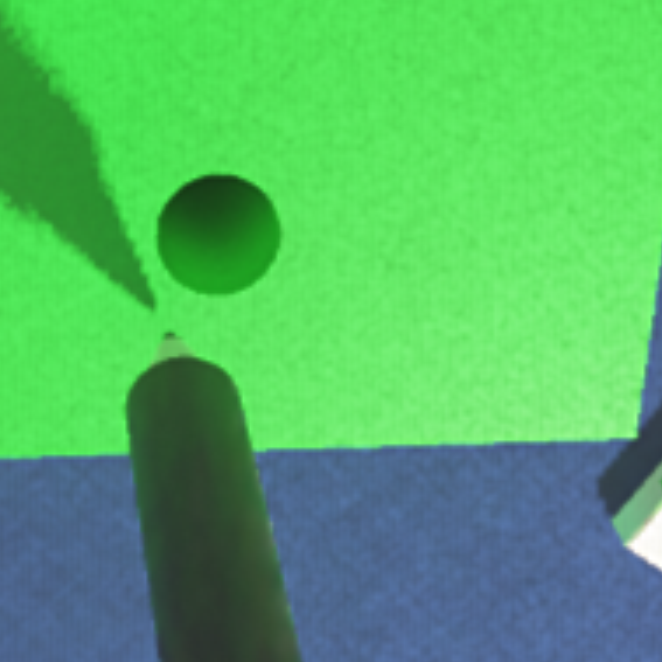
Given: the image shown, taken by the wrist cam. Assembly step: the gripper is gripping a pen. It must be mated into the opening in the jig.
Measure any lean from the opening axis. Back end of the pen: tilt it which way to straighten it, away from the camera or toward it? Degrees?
Toward the camera, 4°
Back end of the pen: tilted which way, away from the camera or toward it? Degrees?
Away from the camera, 4°
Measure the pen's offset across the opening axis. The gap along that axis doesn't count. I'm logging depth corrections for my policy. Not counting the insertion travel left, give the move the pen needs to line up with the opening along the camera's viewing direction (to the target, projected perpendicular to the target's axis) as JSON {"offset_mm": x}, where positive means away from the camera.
{"offset_mm": -8}
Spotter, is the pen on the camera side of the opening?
No
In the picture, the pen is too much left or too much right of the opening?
Too much left
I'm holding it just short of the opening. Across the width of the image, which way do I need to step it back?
To the right.
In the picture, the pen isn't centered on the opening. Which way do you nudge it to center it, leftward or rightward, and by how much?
Rightward, 7 mm
